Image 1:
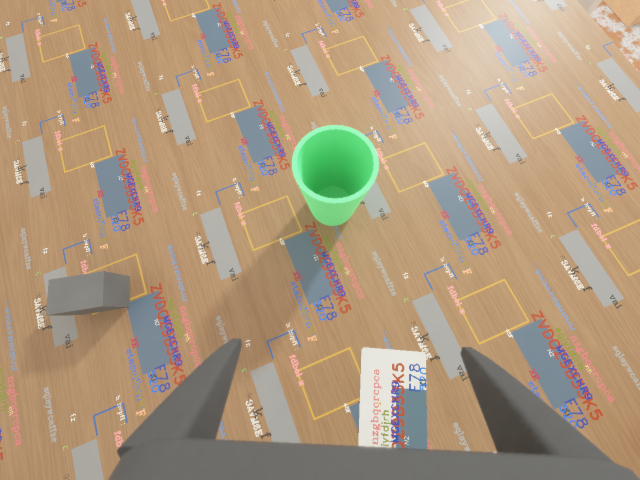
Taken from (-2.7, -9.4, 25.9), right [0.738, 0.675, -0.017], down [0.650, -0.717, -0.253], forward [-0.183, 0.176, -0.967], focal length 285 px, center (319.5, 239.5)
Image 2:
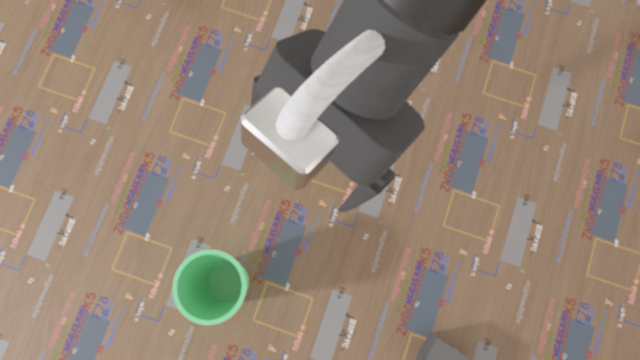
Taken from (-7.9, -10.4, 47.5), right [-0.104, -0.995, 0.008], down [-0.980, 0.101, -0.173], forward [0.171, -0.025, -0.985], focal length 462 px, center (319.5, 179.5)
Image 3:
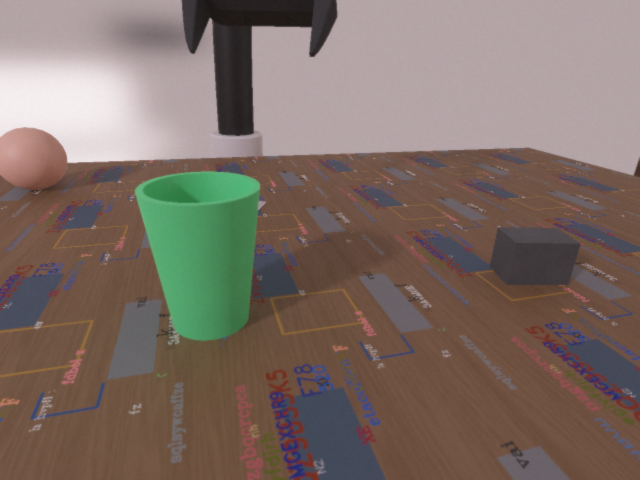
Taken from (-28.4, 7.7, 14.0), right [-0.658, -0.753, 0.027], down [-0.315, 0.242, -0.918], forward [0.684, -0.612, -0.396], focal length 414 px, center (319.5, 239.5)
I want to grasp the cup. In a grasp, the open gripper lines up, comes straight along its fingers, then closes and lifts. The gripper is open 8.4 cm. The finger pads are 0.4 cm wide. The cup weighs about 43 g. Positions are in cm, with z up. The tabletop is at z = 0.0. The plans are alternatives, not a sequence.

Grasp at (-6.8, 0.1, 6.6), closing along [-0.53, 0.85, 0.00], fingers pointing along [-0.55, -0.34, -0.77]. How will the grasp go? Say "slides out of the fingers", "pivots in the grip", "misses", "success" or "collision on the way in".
slides out of the fingers

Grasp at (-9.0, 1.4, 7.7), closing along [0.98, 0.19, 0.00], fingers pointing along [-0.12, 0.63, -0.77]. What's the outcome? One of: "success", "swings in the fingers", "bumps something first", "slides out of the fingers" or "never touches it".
slides out of the fingers
